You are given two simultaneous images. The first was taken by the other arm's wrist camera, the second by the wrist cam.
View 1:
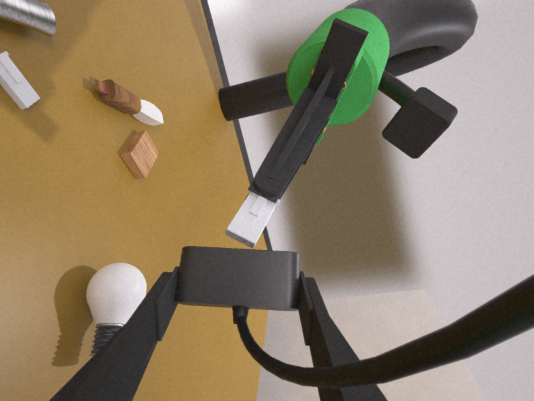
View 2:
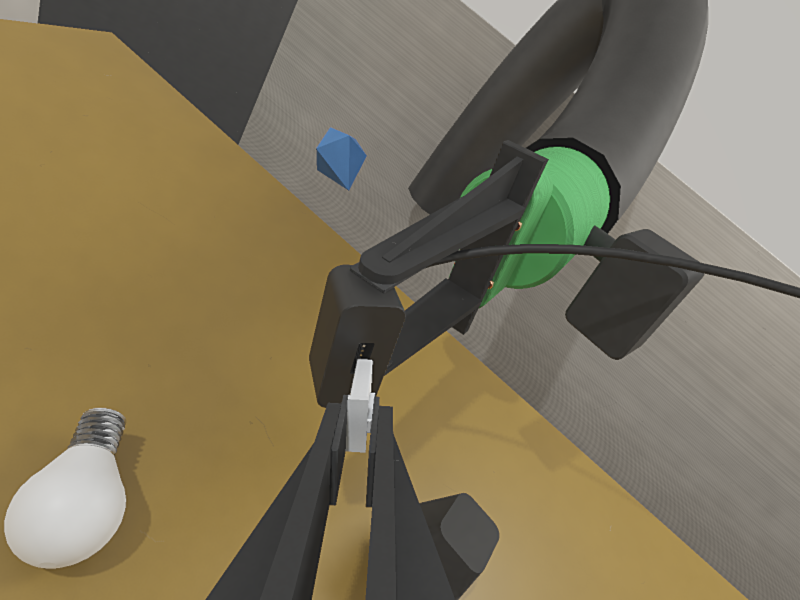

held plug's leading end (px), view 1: x=239, y=239
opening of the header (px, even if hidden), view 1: x=244, y=254
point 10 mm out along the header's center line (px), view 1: x=246, y=229
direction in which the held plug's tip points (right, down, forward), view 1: [-0.38, 0.65, -0.66]
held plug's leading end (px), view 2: x=364, y=379
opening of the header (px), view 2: x=362, y=358
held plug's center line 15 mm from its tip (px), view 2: x=360, y=403
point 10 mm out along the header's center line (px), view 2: x=369, y=383
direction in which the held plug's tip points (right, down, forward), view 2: [0.00, -0.27, 0.96]
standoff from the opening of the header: 6.0 mm
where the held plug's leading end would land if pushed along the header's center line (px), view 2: x=359, y=364
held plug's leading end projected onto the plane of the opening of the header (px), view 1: x=238, y=254

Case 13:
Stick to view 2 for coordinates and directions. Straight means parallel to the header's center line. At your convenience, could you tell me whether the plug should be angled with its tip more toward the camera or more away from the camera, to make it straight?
Toward

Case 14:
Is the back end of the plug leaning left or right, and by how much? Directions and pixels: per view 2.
Left, 10.6°

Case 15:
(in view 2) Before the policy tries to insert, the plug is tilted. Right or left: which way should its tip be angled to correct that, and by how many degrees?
Left, 10.6 degrees

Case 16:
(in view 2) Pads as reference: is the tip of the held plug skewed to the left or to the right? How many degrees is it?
0.0 deg

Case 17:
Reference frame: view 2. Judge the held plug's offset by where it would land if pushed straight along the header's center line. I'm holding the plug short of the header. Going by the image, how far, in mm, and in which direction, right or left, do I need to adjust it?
1.2 mm, right

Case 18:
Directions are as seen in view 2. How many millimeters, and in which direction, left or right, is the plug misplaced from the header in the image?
1.2 mm, left

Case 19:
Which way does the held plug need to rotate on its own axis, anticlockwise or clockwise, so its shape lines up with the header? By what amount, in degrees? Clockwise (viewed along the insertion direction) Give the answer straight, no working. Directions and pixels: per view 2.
9.1 deg clockwise

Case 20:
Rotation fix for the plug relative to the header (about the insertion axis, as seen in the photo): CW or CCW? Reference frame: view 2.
CW

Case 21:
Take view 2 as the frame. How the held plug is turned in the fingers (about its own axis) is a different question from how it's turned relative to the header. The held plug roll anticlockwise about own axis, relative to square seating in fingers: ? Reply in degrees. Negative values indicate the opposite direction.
0.0

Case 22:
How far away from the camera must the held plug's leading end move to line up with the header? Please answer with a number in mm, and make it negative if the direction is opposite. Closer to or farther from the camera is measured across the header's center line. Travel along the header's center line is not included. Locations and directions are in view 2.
-2.3

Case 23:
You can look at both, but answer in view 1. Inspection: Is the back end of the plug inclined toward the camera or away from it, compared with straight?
The back end is inclined 20.9° away from the camera.

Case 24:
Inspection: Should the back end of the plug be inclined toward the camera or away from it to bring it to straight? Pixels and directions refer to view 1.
The back end should be inclined 20.9° toward the camera.
